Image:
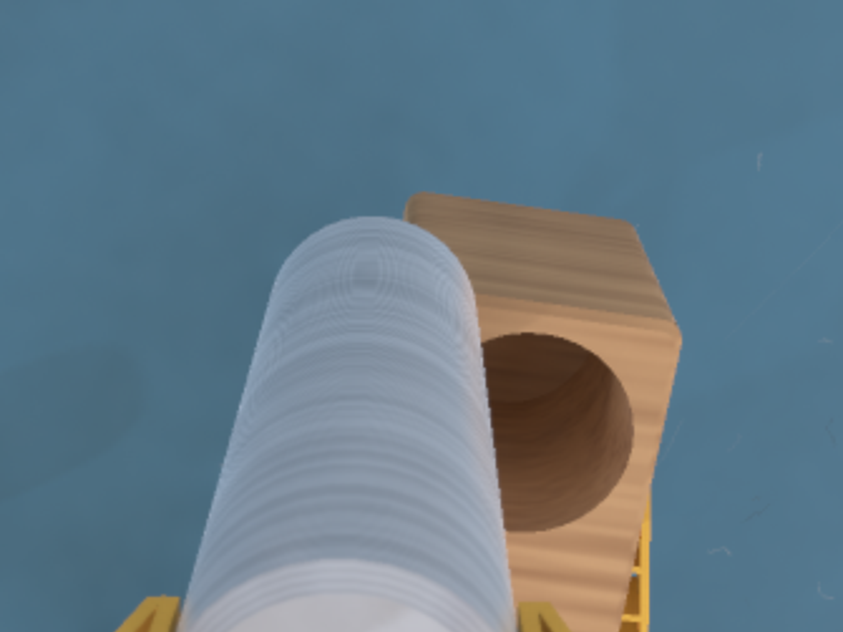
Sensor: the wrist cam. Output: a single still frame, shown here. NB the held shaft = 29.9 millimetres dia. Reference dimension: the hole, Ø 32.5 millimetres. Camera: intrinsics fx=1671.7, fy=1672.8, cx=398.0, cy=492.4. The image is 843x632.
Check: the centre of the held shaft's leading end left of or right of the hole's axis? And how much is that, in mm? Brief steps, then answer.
Tip at (372,314), hole at (526,435)
Gap along the axis ≈ 2.7 mm
Pushed straight in, it lands at (373,308)
Its miss has a component of 147.8 px left
Scale that way ≈ 6.73 px/mm
Offset = 147.8 / 6.73 = 22.0 mm
Answer: Left, 22.0 mm
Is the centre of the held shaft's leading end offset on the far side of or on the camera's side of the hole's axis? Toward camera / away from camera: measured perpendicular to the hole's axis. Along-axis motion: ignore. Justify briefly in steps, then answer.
Tip at (372,314), hole at (526,435)
Gap along the axis ≈ 2.7 mm
Pushed straight in, it lands at (373,308)
Its miss has a component of 132.2 px towards the camera
Scale that way ≈ 6.36 px/mm
Offset = 132.2 / 6.36 = 20.8 mm
Answer: Camera's side
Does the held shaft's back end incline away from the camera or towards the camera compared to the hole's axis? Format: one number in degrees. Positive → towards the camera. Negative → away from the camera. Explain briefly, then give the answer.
If it were straight, the held shaft would be seen about 18° from end-on
It's seen about 17° from end-on
Its back end leans 18 - 17 = 1° towards the camera, so its tip points away from the camera
Answer: 1
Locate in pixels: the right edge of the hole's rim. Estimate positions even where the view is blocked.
(633,431)
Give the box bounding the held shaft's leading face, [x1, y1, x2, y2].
[284, 226, 462, 398]
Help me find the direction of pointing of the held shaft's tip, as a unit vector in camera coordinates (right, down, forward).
[0.01, -0.39, 0.92]
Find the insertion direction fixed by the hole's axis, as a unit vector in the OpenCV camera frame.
[0.02, -0.40, 0.92]
